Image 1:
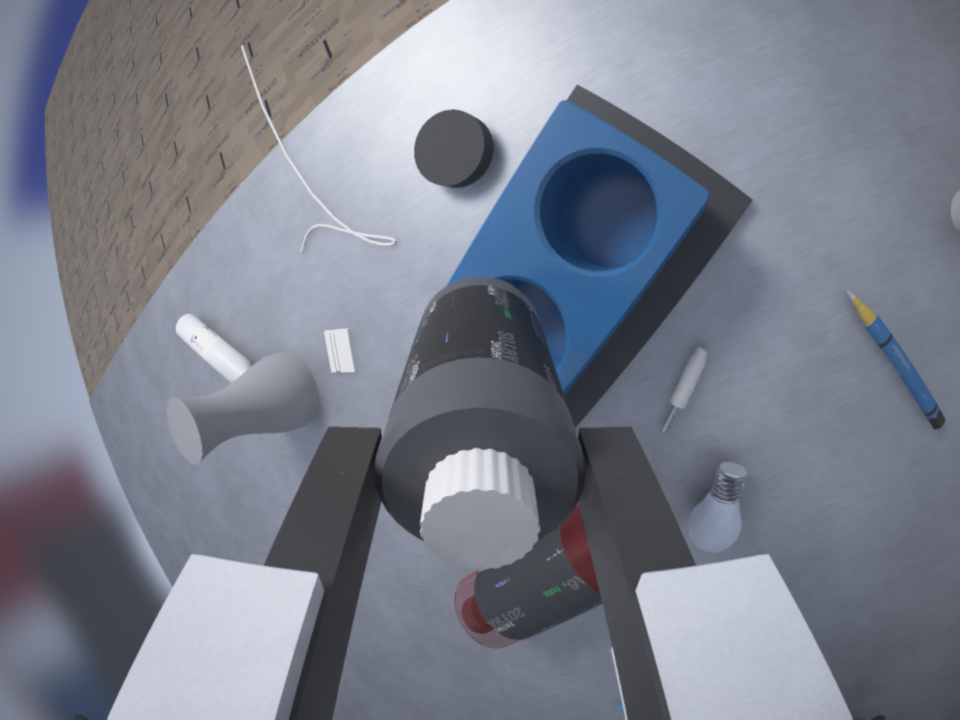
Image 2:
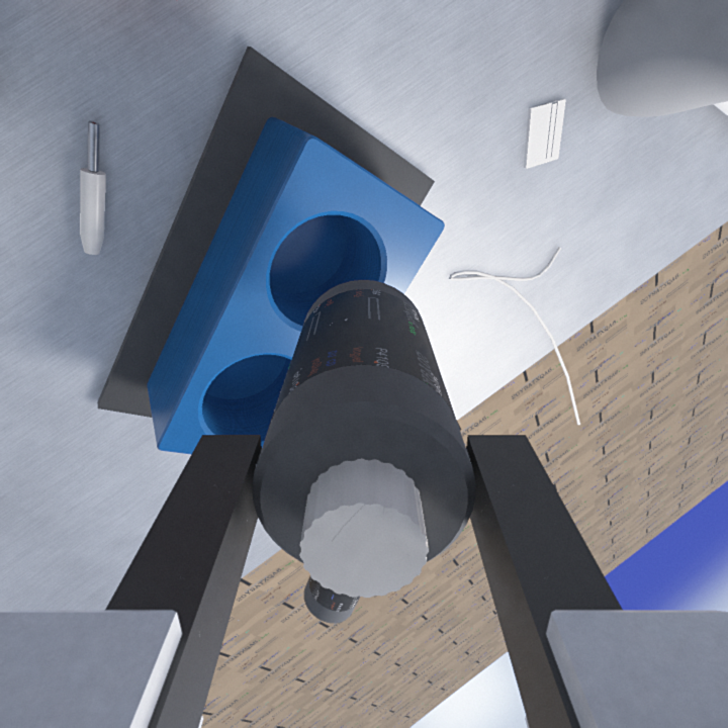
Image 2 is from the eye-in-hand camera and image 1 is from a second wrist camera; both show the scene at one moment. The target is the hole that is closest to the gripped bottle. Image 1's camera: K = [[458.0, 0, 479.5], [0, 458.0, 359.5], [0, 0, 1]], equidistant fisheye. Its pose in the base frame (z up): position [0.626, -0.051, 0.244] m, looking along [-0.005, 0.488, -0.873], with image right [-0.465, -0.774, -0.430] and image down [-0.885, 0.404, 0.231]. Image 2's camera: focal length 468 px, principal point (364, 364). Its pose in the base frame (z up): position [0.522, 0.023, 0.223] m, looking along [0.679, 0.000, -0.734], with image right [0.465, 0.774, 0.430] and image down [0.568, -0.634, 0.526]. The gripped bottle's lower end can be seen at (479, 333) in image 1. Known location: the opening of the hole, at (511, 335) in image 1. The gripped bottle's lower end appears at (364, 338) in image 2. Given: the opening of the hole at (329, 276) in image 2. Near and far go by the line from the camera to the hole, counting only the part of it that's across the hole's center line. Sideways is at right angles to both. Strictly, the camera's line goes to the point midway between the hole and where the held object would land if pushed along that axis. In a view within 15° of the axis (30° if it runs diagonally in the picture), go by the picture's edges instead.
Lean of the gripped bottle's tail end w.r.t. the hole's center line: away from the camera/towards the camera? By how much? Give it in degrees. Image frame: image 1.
18° towards
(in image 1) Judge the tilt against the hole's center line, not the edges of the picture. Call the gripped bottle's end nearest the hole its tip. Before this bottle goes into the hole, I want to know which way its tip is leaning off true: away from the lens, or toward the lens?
Away from the lens
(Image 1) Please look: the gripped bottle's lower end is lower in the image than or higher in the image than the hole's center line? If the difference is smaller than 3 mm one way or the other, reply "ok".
Higher
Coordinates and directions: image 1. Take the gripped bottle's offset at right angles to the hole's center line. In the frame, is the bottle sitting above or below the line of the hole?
Above
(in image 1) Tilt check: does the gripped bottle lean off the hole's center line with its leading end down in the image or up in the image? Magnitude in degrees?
21° up
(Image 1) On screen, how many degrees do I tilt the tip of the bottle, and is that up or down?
21°, down
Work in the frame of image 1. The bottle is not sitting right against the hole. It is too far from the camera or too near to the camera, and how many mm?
Too near to the camera, by 5.8 mm.
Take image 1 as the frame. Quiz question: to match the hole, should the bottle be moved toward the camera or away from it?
Away from it
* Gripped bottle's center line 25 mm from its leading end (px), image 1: (479, 361)
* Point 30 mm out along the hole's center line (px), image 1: (483, 349)
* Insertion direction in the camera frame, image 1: [0.43, -0.23, 0.87]
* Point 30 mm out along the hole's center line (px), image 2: (360, 308)
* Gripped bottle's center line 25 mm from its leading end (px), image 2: (364, 368)
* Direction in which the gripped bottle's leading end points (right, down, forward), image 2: [0.00, -0.43, 0.90]
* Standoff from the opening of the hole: 38.1 mm
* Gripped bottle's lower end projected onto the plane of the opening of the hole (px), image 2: (325, 295)
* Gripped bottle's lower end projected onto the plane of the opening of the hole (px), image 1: (516, 318)
